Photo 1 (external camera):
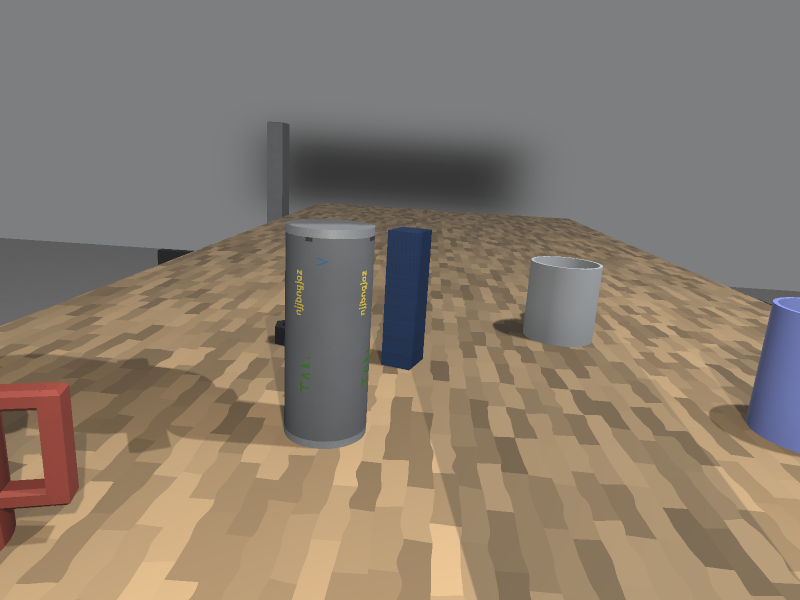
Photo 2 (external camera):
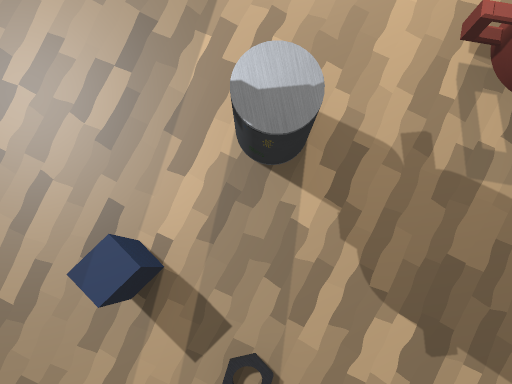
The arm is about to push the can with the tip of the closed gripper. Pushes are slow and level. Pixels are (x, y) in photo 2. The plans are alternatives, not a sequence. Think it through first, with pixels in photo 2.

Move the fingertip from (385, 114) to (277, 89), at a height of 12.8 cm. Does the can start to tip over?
Center of mass: (274, 110)
The push is 12.8 cm up, and the edge of the base is 2.6 cm past the center of mass.
Tipping takes table friction over about 0.2, and most tables have more.
Answer: Yes.

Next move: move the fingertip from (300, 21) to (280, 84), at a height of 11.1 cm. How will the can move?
Center of mass: (274, 110)
The push is 11.1 cm up, and the edge of the base is 2.6 cm past the center of mass.
Tipping takes table friction over about 0.2, and most tables have more.
Answer: It starts to tip over.
